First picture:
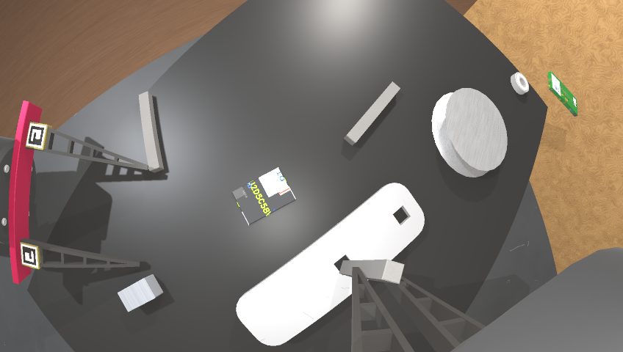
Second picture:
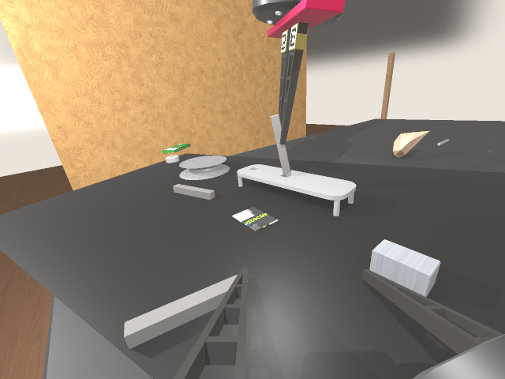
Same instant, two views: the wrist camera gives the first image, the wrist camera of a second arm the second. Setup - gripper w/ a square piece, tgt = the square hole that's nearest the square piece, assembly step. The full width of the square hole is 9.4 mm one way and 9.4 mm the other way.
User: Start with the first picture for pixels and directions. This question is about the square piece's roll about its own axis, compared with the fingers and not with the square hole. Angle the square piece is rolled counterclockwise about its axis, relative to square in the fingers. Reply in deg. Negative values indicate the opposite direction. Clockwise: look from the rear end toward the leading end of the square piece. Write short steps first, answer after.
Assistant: Across its leading end, its midline runs from (345, 275) to (348, 262)
Square in the fingers, that would run from (347, 275) to (347, 262)
So it's rolled about 18° clockwise
=> -18

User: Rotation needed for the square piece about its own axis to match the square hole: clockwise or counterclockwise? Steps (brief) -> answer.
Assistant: Across its leading end, its midline runs from (345, 275) to (348, 262)
Matched to the square hole, that would run from (341, 273) to (352, 264)
So it's rolled about 33° counterclockwise
=> Clockwise

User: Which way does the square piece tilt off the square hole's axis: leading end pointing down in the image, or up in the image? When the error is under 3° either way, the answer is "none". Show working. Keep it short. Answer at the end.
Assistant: Leading end at (347, 268)
50 mm back along its center line: (381, 271)
If it were straight, that would be at (376, 290)
The difference has a component of 17.9 px up in the image
At about 2.22 px/mm, that's 17.9 / 2.22 = 8.1 mm
Its rear end leans asin(8.1 / 50) = 9° that way, so its leading end points down in the image
=> Down

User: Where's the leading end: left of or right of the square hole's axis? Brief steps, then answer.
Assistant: Leading end at (347, 268), square hole at (344, 265)
Gap along the axis ≈ 2.6 mm
Pushed straight in, it lands at (345, 268)
Its miss has a component of 1.7 px right
Scale that way ≈ 1.59 px/mm
Offset = 1.7 / 1.59 = 1.1 mm
=> Right

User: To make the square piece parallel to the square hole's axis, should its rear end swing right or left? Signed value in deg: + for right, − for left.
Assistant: -3

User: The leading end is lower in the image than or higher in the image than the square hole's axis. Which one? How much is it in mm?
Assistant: Lower, 2.0 mm

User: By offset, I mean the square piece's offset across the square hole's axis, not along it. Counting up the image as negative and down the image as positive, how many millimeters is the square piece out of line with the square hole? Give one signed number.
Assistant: +2.0 mm
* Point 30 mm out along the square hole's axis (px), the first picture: (358, 275)
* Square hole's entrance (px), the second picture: (285, 175)
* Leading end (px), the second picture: (287, 172)
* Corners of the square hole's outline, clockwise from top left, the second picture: (279, 175), (284, 173), (291, 174), (286, 177)
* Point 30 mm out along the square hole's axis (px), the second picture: (284, 148)
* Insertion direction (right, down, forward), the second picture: [0.08, 0.92, 0.38]
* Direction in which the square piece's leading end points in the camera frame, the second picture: [0.25, 0.90, 0.34]
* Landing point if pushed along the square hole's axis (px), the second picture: (287, 174)

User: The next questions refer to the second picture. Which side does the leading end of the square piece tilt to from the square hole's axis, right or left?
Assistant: Right

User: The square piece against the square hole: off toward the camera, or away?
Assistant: away

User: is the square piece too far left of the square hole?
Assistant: no
